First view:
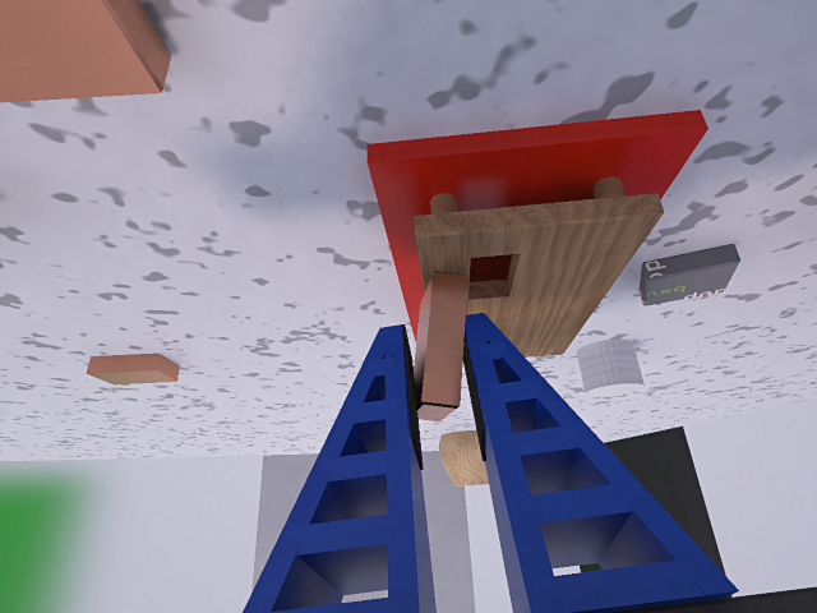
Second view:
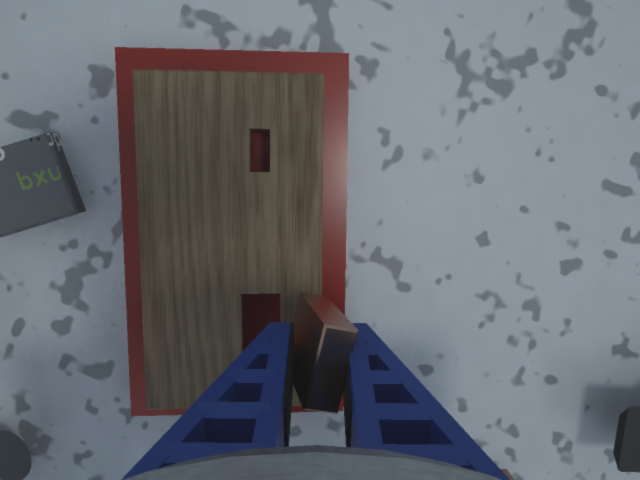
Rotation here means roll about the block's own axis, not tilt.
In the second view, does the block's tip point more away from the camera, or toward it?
away

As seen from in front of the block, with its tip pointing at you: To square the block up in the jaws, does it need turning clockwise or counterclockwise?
clockwise

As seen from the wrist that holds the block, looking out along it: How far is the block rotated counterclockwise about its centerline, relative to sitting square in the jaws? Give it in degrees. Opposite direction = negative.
-13
